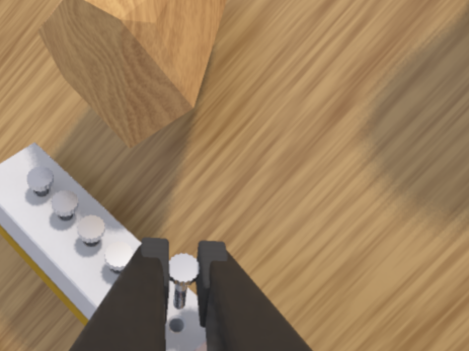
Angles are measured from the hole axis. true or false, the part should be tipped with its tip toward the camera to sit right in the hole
false
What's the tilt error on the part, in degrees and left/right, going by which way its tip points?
2° right
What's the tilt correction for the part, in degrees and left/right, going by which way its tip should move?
2° left
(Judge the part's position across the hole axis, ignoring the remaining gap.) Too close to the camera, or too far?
Too far.
